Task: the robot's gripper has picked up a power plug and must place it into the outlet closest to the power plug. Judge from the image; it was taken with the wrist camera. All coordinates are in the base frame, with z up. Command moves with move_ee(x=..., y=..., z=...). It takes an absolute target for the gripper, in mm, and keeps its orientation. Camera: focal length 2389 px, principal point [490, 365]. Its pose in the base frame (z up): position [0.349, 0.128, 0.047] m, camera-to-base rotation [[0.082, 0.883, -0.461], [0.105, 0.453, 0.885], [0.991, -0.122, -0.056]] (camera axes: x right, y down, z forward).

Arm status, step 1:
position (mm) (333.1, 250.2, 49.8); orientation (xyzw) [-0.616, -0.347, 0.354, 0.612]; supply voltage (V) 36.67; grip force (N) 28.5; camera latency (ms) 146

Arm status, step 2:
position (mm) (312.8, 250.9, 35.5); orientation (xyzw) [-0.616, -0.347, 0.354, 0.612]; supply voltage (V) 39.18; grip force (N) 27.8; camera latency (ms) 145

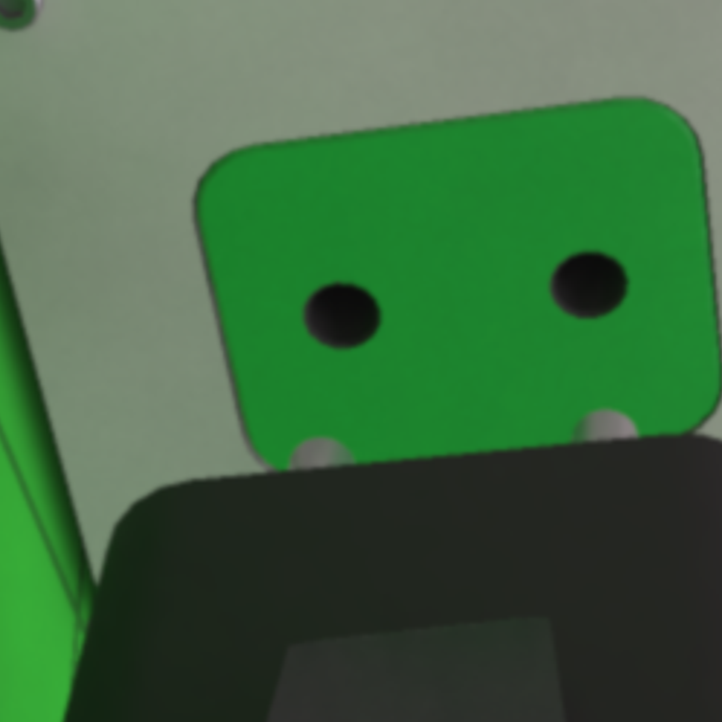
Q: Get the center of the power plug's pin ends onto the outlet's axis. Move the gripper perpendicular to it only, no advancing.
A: move_ee(x=314.2, y=253.3, z=35.5)
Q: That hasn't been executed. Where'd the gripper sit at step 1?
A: (333.1, 250.2, 49.8)
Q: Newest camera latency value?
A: 145 ms
